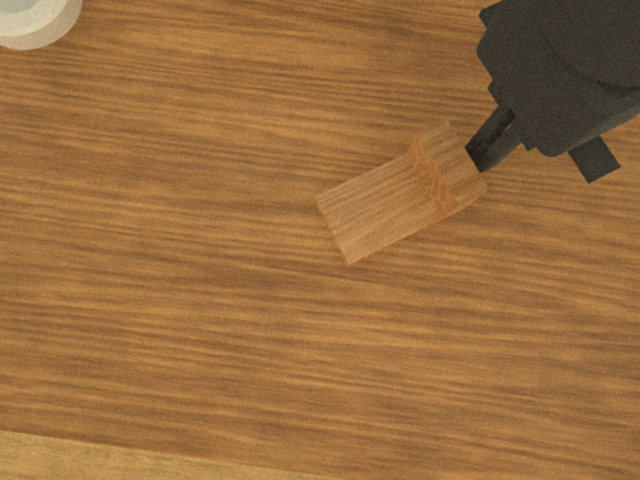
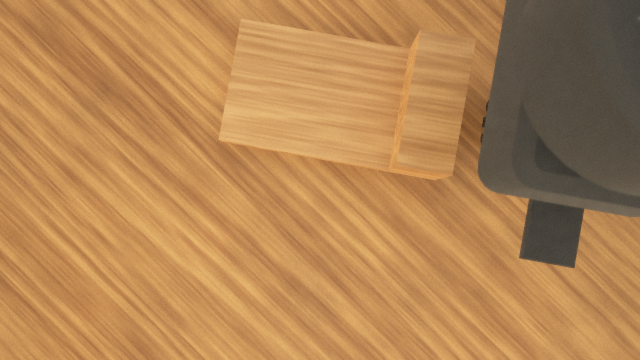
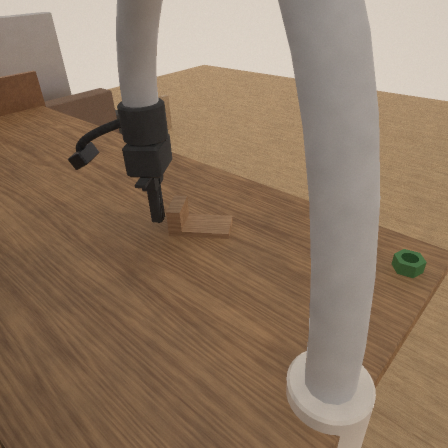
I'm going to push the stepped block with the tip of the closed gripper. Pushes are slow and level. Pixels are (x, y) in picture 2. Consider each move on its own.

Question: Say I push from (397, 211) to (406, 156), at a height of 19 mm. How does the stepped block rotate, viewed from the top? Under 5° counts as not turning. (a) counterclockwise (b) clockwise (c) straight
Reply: a

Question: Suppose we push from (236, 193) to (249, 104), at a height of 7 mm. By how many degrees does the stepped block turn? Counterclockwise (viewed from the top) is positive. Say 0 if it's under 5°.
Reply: -24

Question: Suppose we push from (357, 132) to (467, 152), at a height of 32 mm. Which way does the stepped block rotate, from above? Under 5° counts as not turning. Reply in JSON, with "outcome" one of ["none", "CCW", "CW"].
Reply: {"outcome": "CCW"}
